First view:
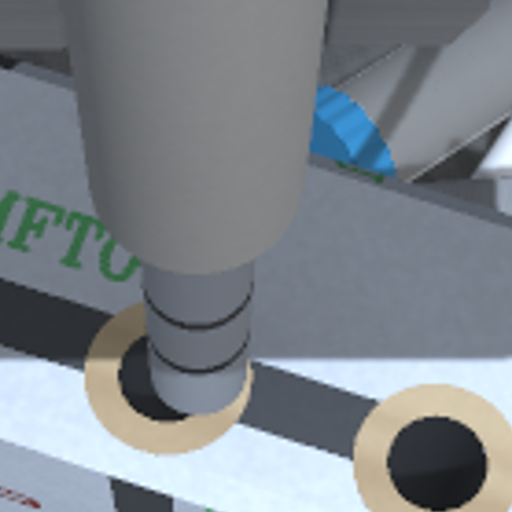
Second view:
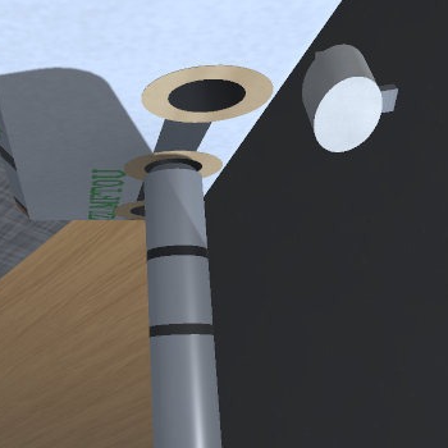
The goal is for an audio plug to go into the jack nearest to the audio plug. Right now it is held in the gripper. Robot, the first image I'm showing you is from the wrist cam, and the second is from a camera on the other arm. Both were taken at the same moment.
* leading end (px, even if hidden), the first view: [199, 374]
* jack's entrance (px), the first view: [167, 375]
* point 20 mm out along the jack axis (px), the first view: [160, 256]
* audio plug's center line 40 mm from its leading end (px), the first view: [195, 73]
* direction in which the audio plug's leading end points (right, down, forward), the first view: [0.00, 0.25, 0.97]
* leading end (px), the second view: [172, 169]
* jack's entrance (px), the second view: [173, 167]
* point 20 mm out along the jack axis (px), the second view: [183, 354]
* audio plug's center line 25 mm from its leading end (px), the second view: [185, 419]
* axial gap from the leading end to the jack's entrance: 0.9 mm
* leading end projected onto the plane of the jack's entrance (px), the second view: [171, 161]
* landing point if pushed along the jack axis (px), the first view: [199, 378]

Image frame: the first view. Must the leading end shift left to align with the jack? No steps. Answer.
yes

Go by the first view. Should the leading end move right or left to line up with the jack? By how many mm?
left, 2.1 mm

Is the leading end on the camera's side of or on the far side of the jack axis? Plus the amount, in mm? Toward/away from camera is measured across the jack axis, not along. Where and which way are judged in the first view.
camera's side, 0.3 mm
